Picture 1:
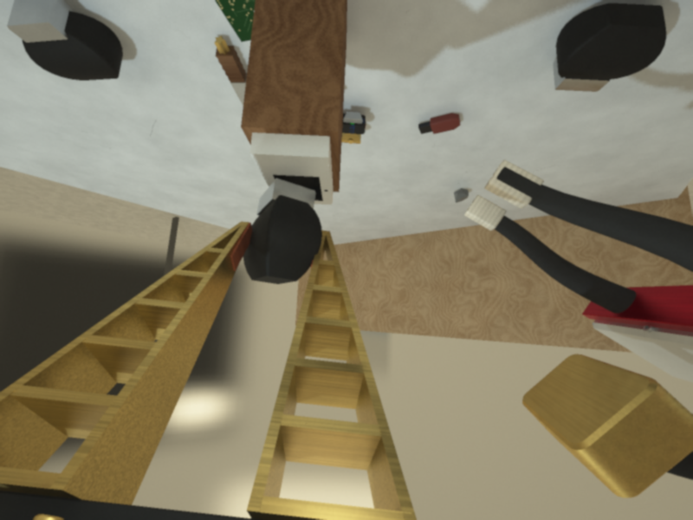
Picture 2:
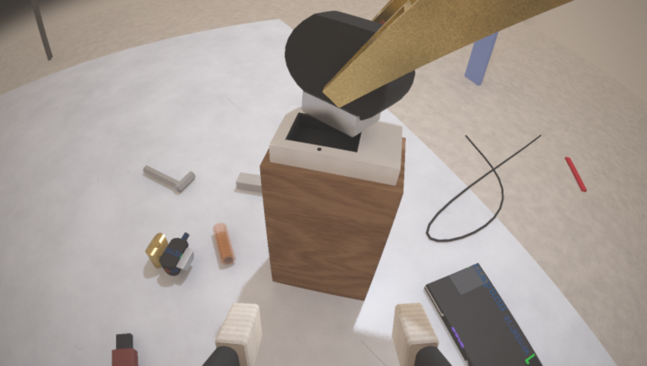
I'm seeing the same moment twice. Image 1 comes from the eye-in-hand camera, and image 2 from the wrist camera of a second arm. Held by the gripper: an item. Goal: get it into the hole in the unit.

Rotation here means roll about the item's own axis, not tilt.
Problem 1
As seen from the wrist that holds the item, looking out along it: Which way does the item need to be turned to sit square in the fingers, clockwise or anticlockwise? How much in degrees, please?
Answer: Anticlockwise, 29 deg

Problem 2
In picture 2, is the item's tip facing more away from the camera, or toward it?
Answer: Away
